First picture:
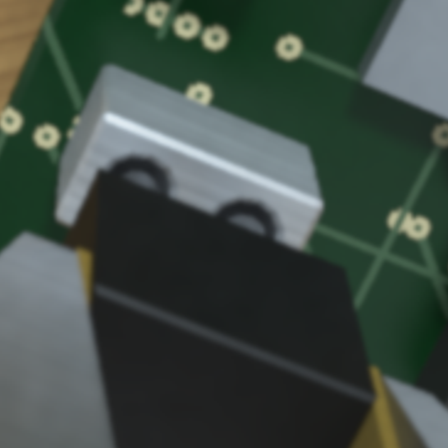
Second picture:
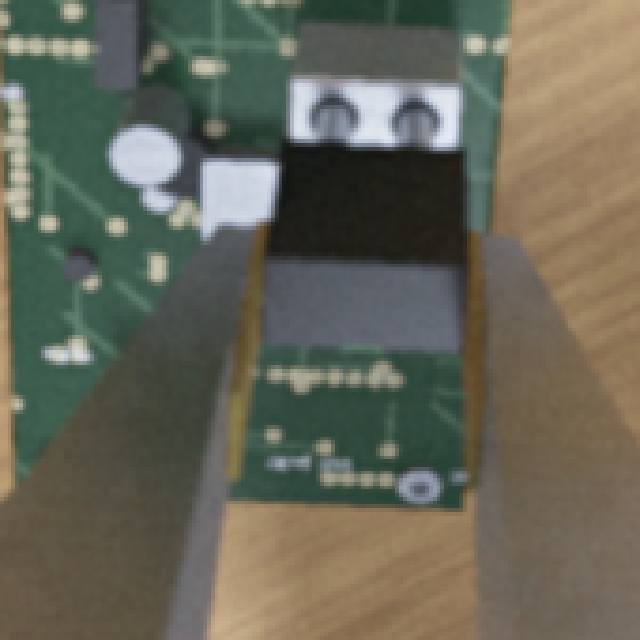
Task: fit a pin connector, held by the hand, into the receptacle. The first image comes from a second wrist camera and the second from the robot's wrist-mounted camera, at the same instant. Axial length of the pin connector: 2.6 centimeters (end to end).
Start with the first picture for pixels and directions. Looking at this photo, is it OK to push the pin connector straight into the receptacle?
Yes. It's lined up and straight, so push it straight in.
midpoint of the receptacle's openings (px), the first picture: [189, 213]
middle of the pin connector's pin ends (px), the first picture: [188, 214]
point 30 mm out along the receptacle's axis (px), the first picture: [207, 441]
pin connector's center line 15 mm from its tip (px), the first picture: [196, 316]
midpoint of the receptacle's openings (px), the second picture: [374, 120]
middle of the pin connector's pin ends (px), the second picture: [375, 121]
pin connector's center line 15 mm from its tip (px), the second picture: [369, 219]
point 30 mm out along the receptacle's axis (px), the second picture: [361, 339]
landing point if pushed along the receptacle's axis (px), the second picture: [375, 120]
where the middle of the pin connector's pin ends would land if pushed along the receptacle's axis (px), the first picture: [188, 213]
